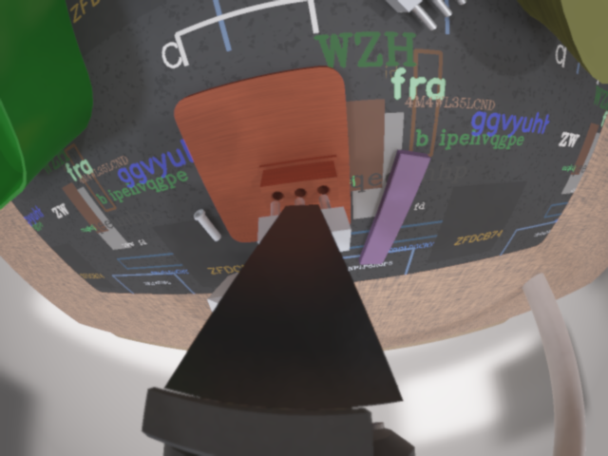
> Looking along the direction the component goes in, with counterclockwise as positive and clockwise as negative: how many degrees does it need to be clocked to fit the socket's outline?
4°
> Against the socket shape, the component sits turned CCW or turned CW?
CW
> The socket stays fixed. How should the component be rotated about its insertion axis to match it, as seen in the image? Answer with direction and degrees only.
counterclockwise 4 degrees
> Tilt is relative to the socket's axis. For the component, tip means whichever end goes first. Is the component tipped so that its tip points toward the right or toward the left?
Its tip points toward the left.
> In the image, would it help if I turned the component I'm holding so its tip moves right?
Yes
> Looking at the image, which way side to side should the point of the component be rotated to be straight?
Right
